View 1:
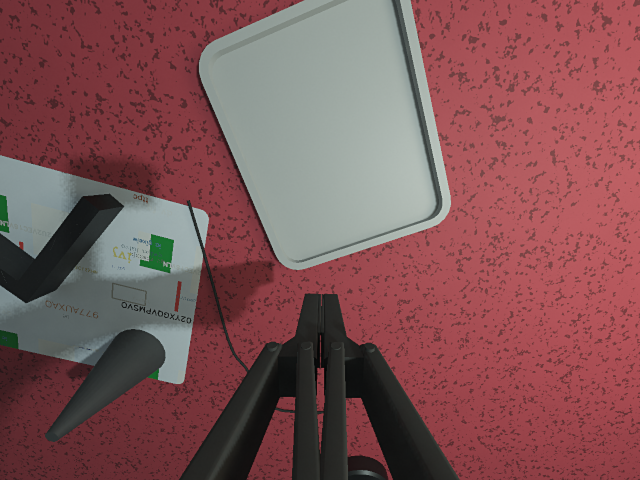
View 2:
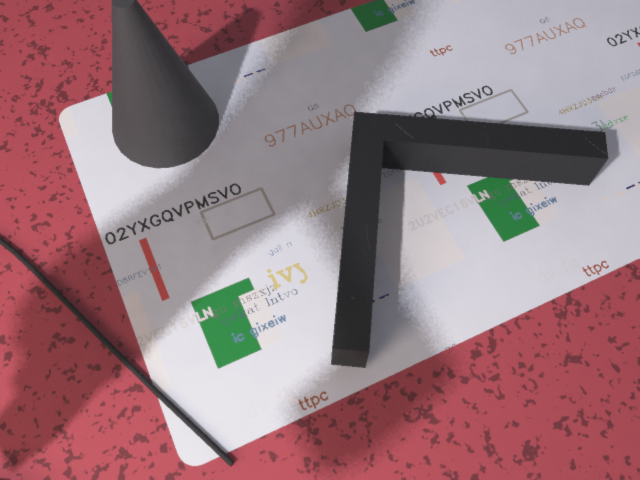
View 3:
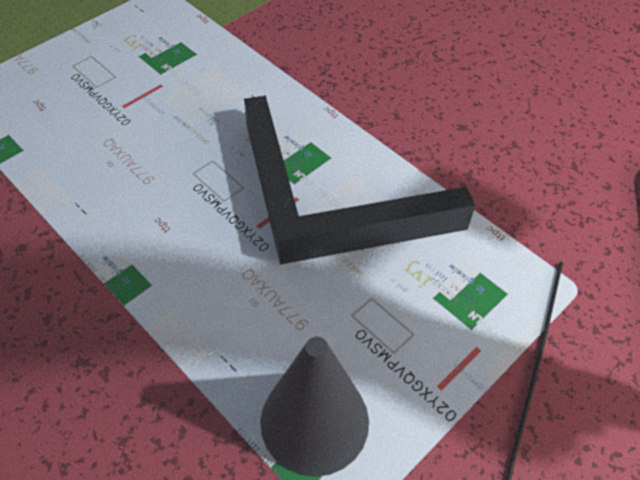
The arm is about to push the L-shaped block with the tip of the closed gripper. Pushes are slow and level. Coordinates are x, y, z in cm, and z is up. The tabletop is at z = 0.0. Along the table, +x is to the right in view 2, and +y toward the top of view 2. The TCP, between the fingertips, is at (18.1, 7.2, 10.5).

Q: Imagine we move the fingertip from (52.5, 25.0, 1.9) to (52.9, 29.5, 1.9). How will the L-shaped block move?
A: It slides, and turns counterclockwise by about 15° (seen from above).
